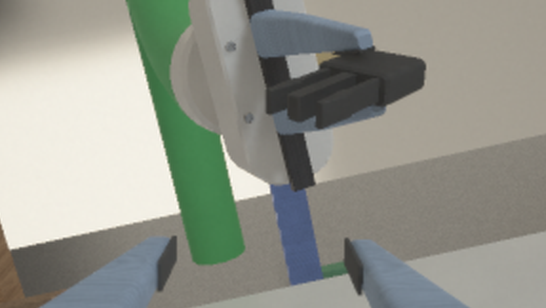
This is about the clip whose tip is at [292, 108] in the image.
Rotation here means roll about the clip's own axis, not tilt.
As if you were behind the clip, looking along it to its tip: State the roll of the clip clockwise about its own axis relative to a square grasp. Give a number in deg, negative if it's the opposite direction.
-17

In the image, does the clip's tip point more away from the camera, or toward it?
toward

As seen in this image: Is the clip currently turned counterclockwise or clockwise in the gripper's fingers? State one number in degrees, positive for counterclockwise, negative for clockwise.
-17
